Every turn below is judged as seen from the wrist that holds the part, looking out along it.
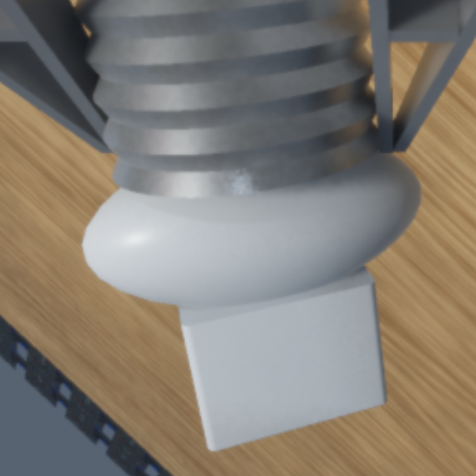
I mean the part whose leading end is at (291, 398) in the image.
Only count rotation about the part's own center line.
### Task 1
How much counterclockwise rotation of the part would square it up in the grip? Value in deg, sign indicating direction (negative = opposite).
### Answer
-19
